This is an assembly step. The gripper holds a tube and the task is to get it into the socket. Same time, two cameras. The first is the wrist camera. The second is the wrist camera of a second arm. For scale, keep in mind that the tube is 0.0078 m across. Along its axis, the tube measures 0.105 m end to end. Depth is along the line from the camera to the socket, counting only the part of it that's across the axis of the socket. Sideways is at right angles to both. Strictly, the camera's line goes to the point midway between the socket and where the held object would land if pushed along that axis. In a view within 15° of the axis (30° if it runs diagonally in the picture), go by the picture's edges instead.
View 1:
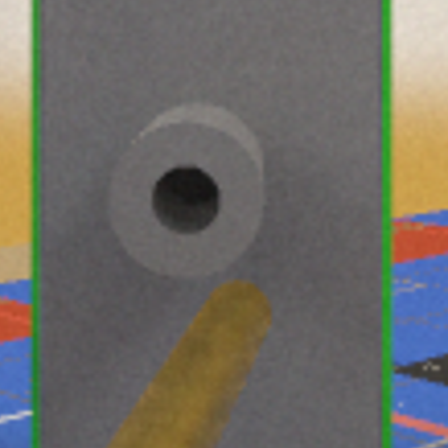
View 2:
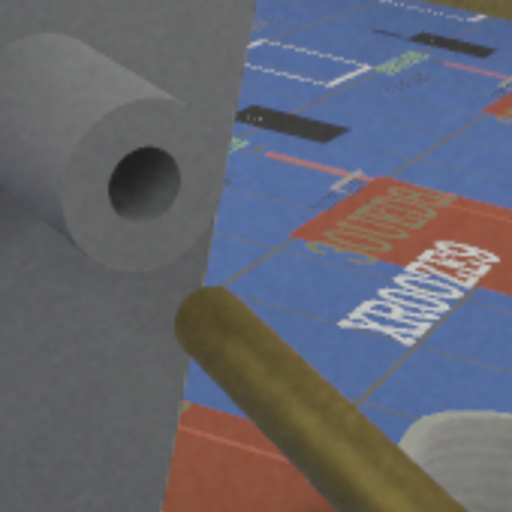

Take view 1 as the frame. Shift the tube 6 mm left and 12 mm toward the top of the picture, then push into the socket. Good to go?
No. Swing the tube's rear end 6° right, pivoting on its tip. Then make that move, and push it straight in.
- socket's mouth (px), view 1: [186, 200]
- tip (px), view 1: [238, 313]
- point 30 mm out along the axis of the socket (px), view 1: [170, 243]
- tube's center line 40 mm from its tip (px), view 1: [181, 415]
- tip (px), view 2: [209, 321]
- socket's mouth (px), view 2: [144, 185]
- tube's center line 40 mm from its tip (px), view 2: [366, 478]
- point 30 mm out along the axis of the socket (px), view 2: [278, 278]
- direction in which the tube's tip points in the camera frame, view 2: [-0.35, -0.14, 0.93]
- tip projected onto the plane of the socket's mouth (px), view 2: [178, 297]
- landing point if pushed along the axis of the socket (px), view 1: [239, 299]
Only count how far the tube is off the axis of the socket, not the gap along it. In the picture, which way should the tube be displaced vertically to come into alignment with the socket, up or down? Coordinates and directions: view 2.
Up
